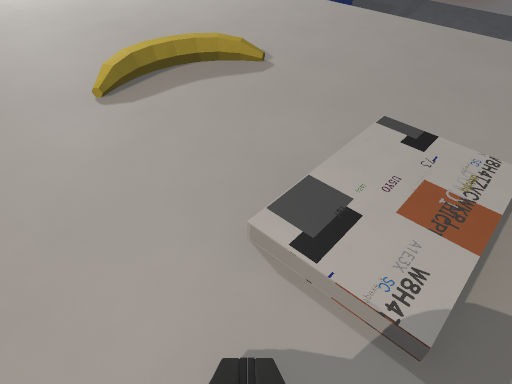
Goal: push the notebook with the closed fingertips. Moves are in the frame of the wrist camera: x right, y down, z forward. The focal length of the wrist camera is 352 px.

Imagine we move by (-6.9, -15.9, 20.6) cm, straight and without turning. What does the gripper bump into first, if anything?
The table
